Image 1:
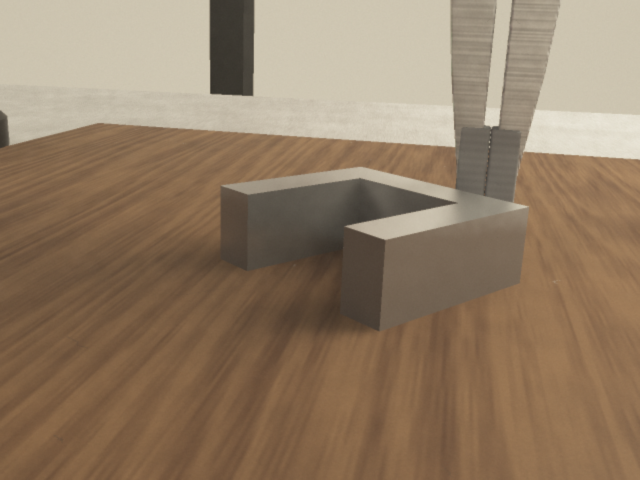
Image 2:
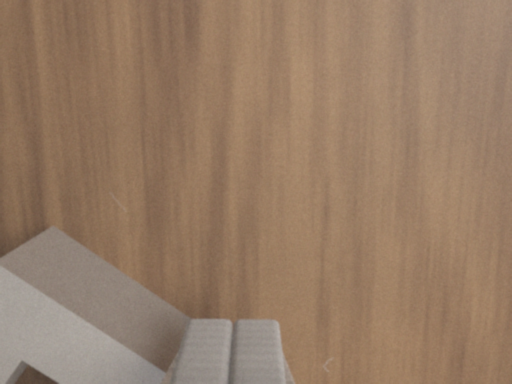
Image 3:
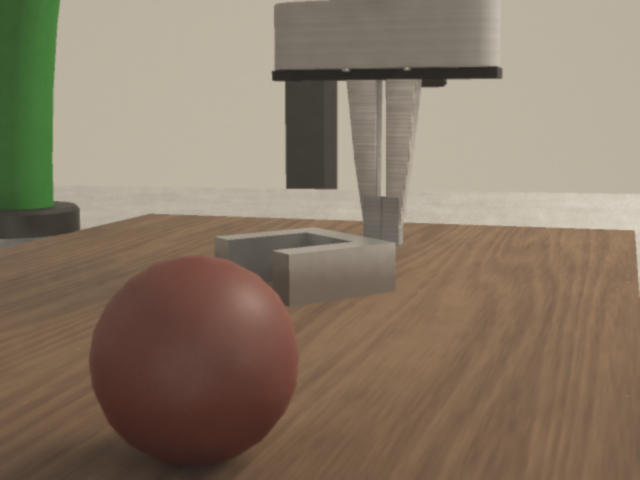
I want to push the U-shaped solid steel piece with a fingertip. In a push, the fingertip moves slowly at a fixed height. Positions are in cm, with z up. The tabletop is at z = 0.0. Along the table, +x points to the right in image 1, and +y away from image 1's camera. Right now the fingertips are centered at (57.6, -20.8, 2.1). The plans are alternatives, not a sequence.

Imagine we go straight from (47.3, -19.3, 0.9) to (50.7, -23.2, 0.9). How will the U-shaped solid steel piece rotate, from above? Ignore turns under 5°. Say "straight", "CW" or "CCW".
CCW

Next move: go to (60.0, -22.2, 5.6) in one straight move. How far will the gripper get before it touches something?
All the way

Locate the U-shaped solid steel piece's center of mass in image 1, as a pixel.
(381, 230)

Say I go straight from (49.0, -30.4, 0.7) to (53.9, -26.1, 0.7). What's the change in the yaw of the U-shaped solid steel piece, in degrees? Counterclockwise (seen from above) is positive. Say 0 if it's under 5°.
19

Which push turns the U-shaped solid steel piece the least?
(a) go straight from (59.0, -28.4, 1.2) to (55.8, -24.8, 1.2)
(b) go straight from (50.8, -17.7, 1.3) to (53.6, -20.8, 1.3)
(a)

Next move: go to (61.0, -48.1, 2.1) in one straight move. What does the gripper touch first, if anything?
The U-shaped solid steel piece

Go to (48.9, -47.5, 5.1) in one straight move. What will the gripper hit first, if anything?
The U-shaped solid steel piece
